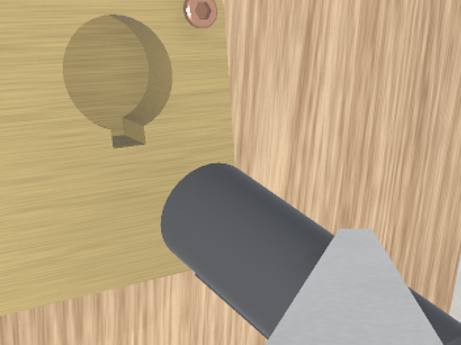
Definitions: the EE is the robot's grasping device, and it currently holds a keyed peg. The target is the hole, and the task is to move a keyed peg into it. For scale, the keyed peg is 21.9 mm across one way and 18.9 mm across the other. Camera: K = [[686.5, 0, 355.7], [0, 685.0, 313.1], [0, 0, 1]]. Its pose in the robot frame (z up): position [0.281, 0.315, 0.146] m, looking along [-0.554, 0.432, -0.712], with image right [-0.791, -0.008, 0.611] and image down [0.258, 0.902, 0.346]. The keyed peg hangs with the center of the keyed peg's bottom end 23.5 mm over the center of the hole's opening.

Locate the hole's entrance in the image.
(120, 74)

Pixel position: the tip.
(206, 211)

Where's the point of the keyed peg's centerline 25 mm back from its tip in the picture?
(295, 280)

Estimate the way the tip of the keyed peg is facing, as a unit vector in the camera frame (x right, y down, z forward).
[-0.67, -0.52, 0.53]

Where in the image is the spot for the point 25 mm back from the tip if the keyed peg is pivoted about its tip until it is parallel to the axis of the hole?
(282, 251)

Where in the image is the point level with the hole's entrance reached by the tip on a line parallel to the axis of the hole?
(153, 183)

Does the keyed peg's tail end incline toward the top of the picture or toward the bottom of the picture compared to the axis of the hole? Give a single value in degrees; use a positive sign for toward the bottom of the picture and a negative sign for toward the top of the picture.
9

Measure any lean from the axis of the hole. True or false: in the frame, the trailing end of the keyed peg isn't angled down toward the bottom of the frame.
False

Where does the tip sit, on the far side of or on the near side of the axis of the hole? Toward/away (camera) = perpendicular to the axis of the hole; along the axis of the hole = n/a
far side

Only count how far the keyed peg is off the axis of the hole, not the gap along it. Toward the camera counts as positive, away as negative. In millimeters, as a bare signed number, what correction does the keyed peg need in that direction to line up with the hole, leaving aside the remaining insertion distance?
13

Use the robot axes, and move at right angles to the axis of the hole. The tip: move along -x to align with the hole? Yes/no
no

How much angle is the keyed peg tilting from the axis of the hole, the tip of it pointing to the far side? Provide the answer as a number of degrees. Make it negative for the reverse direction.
-12

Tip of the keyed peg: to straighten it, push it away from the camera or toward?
Away

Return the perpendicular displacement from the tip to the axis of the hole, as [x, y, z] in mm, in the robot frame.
[3.8, -21.2, 0.0]

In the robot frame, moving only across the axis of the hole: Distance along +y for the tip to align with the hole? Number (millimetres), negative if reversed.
-21

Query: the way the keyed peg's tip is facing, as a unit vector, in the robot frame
[0.11, -0.23, -0.97]

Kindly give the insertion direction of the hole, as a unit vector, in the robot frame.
[0.00, 0.00, -1.00]
